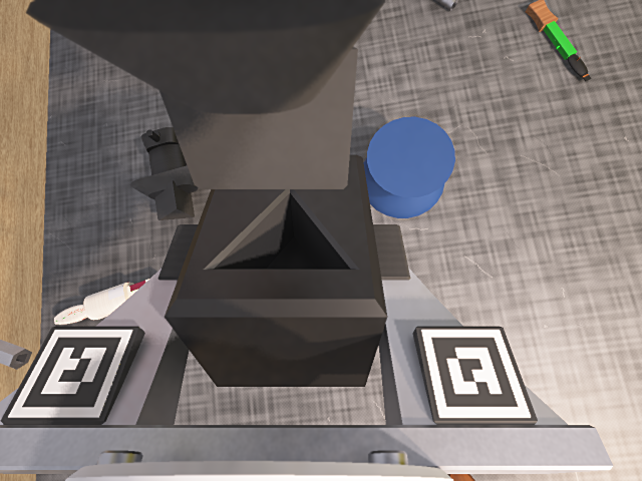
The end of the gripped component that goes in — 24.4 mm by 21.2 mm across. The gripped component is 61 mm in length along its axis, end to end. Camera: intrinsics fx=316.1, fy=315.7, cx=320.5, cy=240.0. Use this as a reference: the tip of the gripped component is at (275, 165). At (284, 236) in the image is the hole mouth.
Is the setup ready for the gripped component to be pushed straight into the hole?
Yes. It's lined up and straight, so push it straight in.
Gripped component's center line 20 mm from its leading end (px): (259, 35)
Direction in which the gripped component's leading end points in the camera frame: [0.00, 0.67, 0.74]
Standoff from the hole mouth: 18.6 mm
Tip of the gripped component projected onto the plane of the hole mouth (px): (284, 236)
